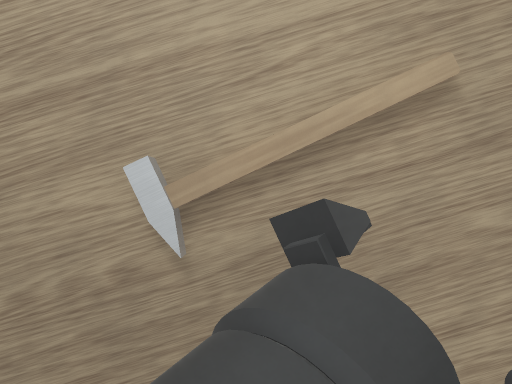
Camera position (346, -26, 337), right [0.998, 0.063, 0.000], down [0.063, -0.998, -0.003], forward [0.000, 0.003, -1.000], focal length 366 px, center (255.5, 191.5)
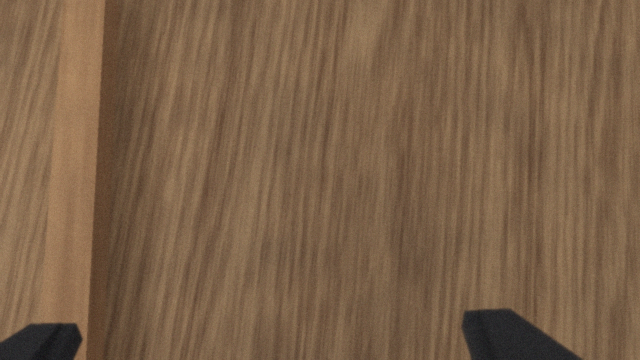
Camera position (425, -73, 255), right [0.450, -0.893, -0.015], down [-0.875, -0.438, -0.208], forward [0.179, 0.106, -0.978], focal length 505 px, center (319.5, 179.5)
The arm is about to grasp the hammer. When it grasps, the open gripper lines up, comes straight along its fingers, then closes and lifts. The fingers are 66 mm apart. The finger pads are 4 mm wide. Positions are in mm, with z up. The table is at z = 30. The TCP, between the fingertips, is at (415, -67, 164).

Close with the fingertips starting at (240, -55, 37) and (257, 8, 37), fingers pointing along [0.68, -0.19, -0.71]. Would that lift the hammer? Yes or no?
No
